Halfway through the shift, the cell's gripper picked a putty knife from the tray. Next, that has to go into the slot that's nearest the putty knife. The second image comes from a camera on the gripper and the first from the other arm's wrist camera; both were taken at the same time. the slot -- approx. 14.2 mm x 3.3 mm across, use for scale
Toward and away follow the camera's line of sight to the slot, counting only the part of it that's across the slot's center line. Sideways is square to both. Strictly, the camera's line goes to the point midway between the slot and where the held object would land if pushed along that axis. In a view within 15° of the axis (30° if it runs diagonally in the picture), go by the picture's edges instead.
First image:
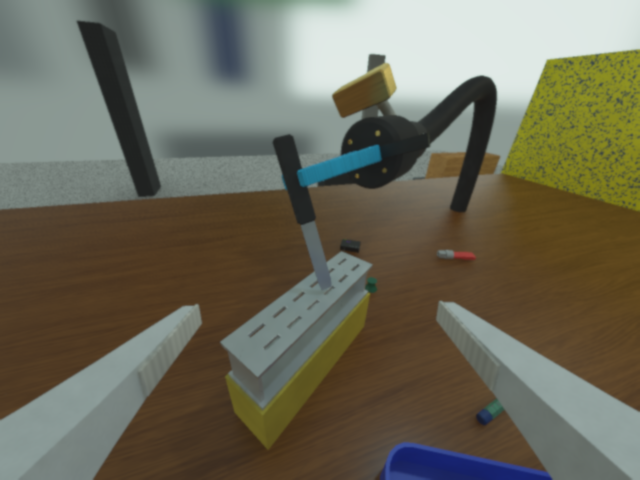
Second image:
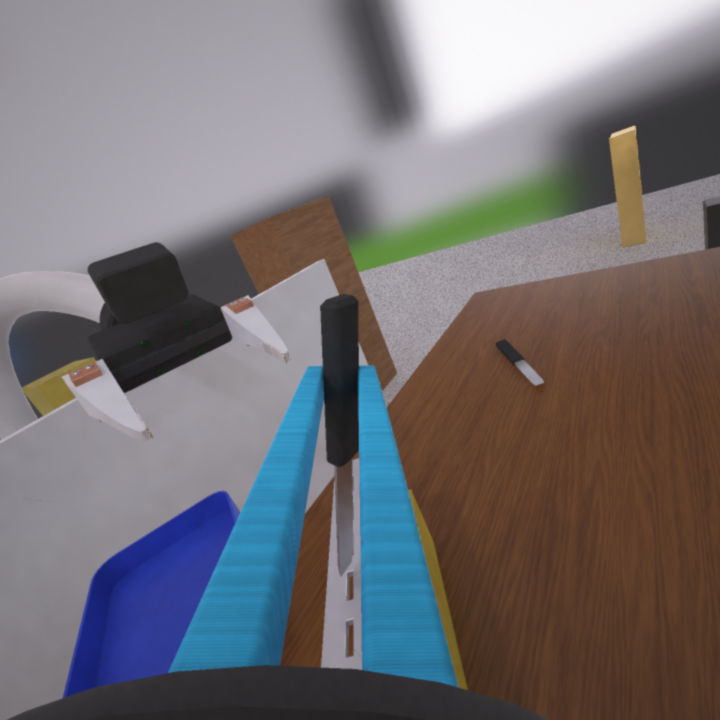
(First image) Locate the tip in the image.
(326, 288)
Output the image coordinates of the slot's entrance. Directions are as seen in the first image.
(329, 290)
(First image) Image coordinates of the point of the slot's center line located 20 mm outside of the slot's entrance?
(330, 272)
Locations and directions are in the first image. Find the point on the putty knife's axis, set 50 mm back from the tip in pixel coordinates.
(311, 236)
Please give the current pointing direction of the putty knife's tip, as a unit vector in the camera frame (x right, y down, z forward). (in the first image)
[0.26, 0.92, 0.30]
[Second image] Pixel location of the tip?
(346, 569)
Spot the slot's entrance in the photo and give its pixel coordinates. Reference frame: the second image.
(349, 584)
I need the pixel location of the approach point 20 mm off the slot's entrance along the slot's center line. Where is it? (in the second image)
(333, 555)
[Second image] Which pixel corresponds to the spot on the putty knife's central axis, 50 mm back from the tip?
(344, 481)
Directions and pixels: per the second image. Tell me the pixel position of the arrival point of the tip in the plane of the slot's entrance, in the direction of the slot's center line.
(350, 576)
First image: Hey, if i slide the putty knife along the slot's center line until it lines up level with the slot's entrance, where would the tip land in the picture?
(326, 292)
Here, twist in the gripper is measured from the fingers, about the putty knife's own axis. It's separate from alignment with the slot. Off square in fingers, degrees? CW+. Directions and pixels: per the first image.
+30°
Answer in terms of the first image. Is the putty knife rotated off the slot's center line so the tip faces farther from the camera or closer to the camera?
Closer
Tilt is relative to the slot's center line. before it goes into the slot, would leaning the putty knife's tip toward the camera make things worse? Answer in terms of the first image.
yes
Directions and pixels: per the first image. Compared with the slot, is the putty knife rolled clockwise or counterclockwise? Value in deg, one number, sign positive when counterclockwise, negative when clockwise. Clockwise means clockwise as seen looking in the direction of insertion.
-30
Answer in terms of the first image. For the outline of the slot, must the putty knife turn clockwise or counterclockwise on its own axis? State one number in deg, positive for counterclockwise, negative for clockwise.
30
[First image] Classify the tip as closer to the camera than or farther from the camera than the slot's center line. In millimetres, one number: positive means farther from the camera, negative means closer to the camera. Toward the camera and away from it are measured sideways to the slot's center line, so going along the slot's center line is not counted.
-3.6
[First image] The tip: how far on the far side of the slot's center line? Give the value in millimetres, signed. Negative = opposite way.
-3.6
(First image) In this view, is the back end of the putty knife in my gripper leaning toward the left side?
Yes
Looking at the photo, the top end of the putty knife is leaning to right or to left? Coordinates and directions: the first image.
left
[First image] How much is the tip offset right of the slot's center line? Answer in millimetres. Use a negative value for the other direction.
-2.5
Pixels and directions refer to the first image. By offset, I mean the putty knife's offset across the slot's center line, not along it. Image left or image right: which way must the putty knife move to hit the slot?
Image right
